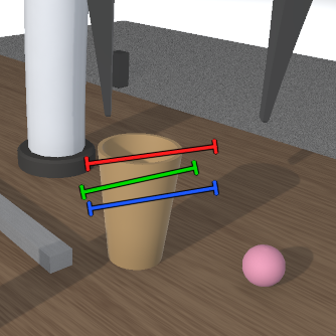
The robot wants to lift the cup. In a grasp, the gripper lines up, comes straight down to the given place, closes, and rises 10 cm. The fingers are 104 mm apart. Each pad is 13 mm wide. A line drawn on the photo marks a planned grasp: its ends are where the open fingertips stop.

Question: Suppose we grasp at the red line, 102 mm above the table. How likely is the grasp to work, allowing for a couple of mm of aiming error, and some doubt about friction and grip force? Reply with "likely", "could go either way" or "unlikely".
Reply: unlikely
